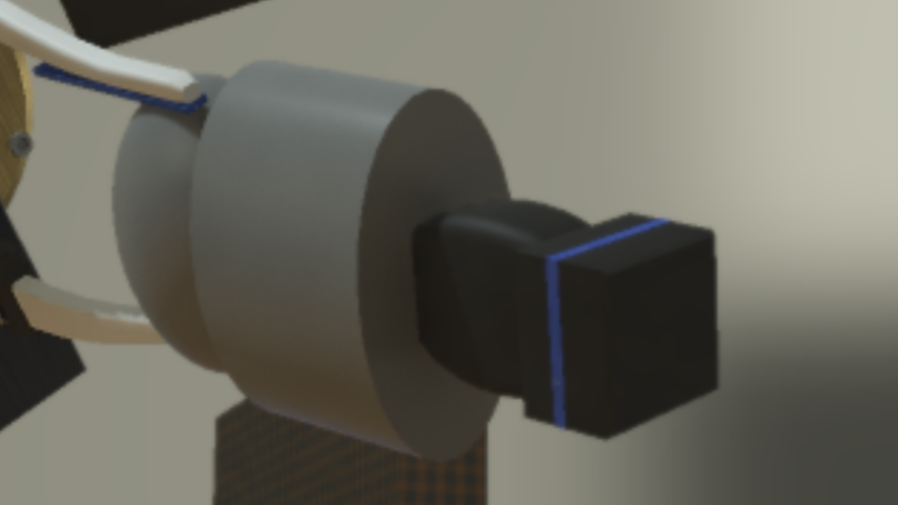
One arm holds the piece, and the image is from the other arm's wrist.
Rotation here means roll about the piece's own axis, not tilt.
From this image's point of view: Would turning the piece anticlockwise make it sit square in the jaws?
yes
